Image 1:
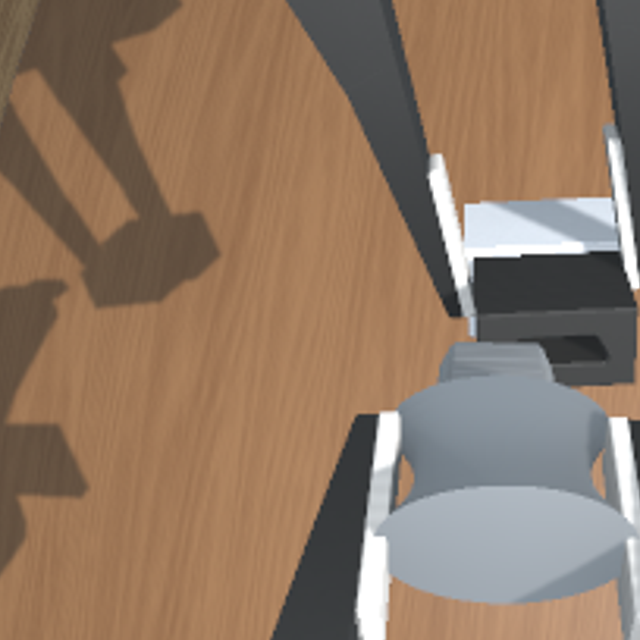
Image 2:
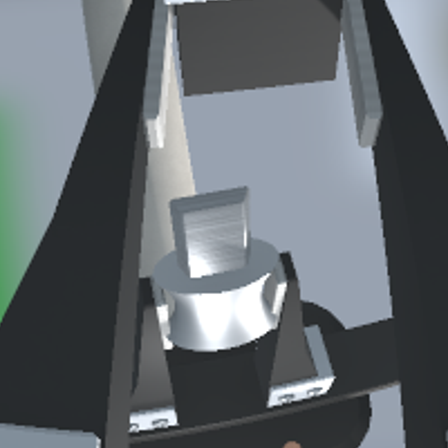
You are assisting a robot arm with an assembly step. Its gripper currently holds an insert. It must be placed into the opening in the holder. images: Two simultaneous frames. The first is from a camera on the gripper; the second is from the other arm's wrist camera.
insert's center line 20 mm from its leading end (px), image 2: (216,271)
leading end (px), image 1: (495,355)
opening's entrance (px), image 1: (557,351)
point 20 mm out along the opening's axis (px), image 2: (252,143)
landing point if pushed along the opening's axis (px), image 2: (206,122)
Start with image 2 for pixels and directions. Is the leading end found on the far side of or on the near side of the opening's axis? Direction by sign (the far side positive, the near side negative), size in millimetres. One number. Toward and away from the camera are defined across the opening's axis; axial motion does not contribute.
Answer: -12.7
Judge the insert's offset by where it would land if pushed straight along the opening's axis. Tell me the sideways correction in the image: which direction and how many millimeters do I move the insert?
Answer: Right, 7.3 mm
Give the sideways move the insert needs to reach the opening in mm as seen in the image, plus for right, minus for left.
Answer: +7.3 mm
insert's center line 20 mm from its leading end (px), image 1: (500,440)
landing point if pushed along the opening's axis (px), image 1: (492,282)
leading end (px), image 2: (210,200)
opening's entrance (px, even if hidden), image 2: (253,61)
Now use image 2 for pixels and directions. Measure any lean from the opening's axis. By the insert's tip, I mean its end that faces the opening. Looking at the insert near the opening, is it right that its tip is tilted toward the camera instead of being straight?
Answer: No
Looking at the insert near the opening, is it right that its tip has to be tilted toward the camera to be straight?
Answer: Yes
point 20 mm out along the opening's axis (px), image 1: (569,434)
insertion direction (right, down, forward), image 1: [-0.03, -0.61, 0.79]
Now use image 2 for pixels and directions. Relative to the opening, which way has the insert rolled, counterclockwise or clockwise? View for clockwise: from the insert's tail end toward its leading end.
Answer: clockwise
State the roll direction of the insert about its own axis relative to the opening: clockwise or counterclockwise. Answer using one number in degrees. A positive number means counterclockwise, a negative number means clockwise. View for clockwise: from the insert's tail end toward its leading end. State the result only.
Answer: -5
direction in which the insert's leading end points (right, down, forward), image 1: [-0.03, -0.52, 0.85]
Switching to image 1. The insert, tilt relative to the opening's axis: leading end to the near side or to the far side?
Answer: far side
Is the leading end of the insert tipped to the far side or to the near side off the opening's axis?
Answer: far side
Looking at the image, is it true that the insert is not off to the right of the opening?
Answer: Yes
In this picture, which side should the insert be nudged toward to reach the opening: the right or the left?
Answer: It should be nudged toward the right.
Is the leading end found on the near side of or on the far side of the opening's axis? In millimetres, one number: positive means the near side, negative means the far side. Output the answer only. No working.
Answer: +12.3
